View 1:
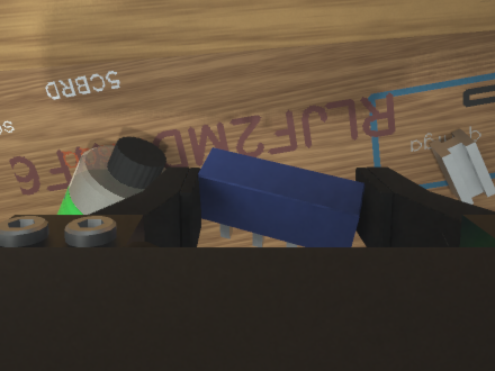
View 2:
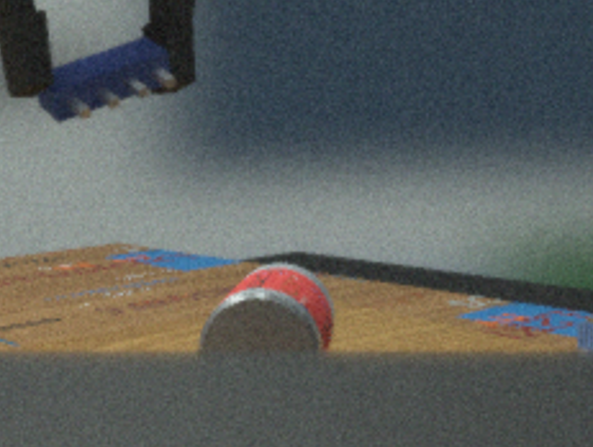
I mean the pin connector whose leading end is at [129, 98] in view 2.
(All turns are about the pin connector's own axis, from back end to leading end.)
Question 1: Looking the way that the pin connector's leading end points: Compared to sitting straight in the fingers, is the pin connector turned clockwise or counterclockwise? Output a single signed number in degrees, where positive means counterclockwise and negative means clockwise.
-19
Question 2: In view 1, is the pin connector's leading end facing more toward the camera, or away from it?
Away
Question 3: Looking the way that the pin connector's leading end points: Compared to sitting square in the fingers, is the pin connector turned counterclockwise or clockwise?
Clockwise
